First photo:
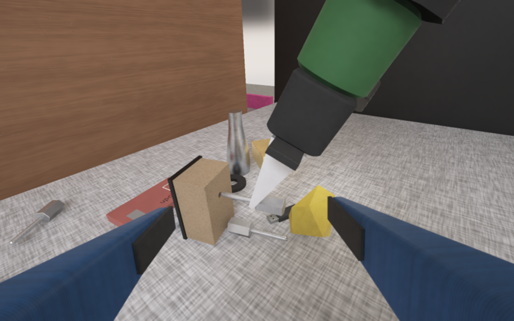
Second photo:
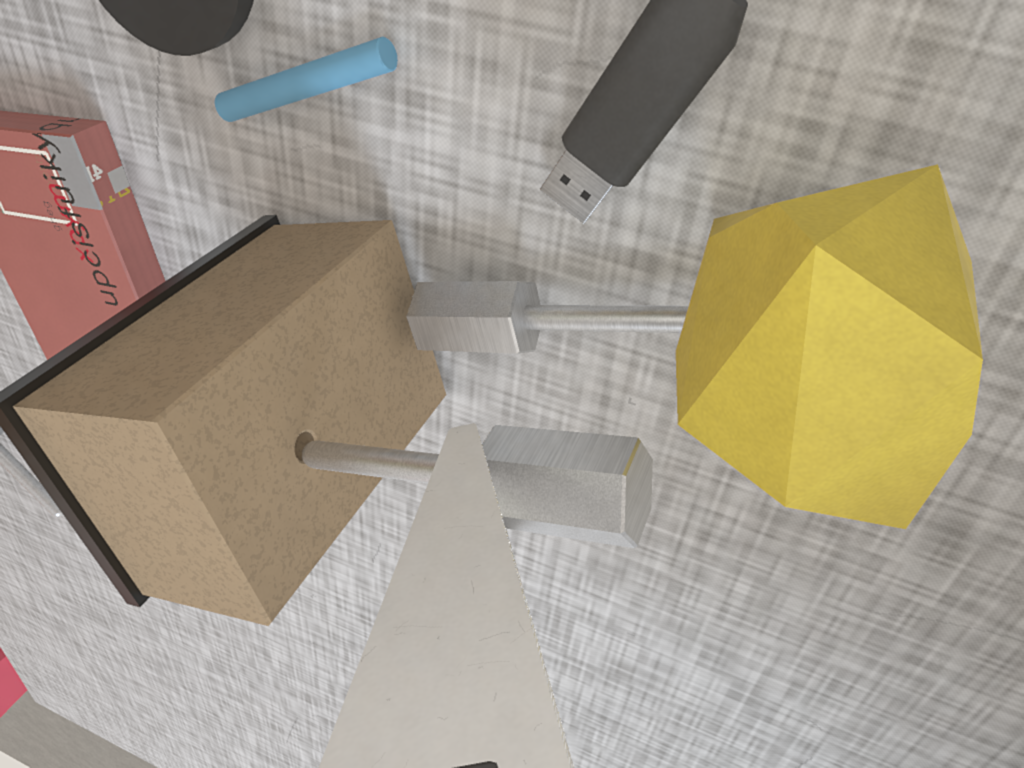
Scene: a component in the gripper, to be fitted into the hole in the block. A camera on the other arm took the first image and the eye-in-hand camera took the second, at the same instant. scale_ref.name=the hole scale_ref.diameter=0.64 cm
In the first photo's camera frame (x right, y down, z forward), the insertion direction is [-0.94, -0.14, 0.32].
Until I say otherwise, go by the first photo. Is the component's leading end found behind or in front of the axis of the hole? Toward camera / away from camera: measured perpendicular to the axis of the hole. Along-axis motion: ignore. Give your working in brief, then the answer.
The first photo: leading end at [220, 193], hole at [220, 195]
The second photo: leading end at [305, 453], hole at [306, 446]
Let g be the gap along the axis, d the offset away from the first photo's camera, and s the offset downward in the first photo
s ≈ -1.7 mm
In the first photo it looks 0.6 mm out along the axis: 0.89 g + 0.45 d = 0.6
In the second photo it looks 1.4 mm across the axis (down is positive): -1.0 d - 0.05 s = 1.4
Solving: g = 1.3 mm, d = -1.3 mm
Answer: In front
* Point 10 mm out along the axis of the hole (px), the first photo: [227, 196]
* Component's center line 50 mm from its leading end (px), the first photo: [263, 202]
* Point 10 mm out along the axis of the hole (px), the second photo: [344, 451]
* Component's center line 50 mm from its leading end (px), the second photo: [520, 479]
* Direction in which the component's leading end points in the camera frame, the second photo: [-0.90, -0.06, 0.43]
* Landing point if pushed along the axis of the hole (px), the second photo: [300, 452]
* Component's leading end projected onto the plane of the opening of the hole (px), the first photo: [219, 193]
